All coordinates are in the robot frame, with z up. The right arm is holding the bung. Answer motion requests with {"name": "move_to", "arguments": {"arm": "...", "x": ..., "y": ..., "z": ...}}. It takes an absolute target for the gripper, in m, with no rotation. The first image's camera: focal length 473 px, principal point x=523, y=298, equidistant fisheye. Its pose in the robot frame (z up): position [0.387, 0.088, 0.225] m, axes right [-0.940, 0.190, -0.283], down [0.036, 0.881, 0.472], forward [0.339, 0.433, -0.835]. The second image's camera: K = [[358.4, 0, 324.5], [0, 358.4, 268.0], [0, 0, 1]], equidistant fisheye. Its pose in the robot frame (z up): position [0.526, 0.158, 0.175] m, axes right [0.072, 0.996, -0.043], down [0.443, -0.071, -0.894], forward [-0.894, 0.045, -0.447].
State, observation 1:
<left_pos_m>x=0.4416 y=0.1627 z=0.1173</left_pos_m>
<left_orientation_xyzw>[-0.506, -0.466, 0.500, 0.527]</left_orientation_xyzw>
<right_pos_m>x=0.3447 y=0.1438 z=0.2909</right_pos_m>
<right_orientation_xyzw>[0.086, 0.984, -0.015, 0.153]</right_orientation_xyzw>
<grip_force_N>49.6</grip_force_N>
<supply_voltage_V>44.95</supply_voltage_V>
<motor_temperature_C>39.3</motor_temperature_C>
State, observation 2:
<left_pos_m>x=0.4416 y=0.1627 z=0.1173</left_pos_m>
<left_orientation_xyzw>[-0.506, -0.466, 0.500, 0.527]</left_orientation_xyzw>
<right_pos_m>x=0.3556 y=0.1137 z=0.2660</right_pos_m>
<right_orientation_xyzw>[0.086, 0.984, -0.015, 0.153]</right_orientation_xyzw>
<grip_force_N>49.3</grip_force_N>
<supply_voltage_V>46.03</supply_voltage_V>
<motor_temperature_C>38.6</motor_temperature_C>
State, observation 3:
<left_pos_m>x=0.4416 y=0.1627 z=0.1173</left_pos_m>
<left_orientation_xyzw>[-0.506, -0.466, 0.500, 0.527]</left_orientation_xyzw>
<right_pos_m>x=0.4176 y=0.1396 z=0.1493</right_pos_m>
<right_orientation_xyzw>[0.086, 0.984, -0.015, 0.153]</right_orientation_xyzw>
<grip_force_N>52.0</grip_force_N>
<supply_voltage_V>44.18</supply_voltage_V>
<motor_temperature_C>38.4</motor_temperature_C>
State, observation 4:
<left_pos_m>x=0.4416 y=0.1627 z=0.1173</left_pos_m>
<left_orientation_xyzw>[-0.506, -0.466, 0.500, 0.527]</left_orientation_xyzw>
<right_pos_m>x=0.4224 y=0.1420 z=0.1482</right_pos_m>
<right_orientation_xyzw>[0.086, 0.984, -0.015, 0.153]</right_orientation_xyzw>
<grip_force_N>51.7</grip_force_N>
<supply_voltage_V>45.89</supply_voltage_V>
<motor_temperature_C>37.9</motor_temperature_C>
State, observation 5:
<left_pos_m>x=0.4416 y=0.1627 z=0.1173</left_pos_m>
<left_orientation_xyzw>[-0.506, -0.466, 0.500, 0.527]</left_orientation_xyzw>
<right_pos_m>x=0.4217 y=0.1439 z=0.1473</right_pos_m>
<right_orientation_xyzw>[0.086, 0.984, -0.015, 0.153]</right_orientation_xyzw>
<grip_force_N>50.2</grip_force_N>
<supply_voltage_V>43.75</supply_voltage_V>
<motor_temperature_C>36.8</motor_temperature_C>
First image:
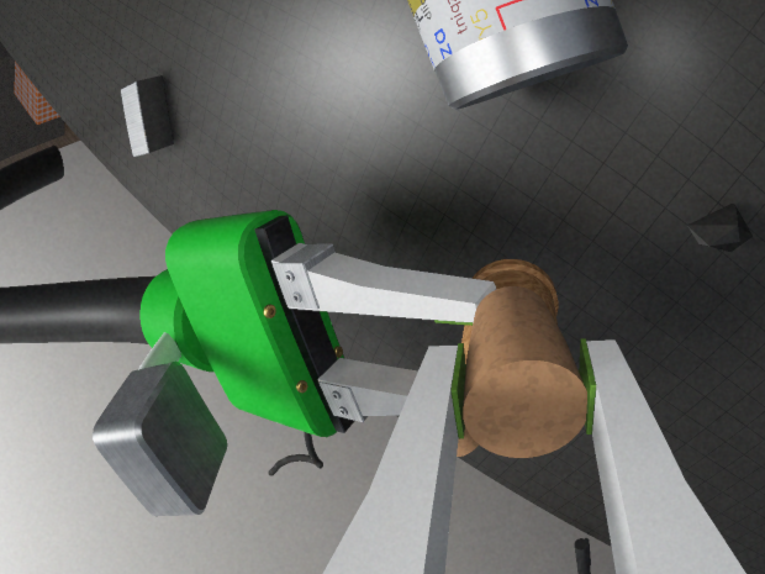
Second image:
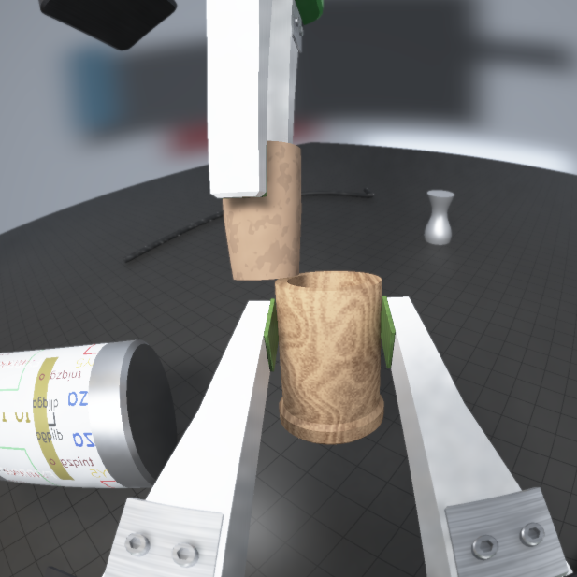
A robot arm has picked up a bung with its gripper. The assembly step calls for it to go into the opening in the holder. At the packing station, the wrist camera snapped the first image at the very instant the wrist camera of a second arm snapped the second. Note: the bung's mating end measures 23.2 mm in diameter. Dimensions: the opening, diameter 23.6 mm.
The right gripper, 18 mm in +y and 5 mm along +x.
{"name": "move_to", "arguments": {"arm": "right", "x": 0.4267, "y": 0.1619, "z": 0.1473}}
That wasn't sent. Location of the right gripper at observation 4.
x=0.4224 y=0.1420 z=0.1482
